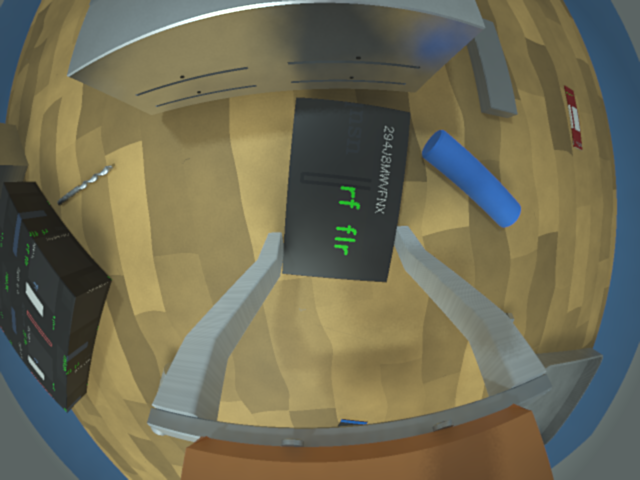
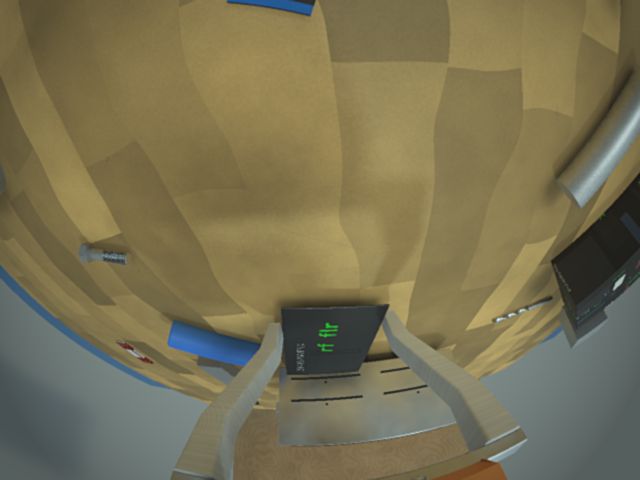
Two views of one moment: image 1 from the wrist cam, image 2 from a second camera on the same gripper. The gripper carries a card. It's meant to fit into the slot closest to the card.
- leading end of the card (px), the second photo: (323, 373)
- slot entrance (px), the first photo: (350, 80)
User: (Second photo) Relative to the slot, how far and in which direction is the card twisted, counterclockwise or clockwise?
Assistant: It's twisted 2° counterclockwise.
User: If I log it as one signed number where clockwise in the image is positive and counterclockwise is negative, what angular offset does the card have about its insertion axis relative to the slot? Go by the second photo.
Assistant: -2°
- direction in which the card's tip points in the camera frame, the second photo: [-0.07, 0.79, 0.61]
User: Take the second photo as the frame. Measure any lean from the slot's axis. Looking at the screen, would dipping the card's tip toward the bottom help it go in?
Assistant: No
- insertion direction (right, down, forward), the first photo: [-0.05, -0.99, -0.16]
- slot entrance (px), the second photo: (325, 377)
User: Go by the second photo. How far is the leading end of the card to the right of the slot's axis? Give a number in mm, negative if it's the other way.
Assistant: -1.2
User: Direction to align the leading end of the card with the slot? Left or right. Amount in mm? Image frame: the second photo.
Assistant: right, 1.2 mm
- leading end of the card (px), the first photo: (354, 102)
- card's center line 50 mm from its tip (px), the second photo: (329, 342)
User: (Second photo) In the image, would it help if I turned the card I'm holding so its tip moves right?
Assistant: Yes
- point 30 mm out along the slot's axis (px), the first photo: (355, 139)
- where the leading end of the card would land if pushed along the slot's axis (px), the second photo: (323, 377)
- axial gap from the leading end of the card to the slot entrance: 11.7 mm
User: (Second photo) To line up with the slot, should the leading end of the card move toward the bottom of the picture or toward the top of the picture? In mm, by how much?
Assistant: down, 0.3 mm
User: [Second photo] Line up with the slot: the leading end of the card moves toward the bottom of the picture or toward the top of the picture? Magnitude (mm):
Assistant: down, 0.3 mm
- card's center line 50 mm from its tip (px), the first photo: (343, 207)
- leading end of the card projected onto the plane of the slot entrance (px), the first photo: (352, 81)
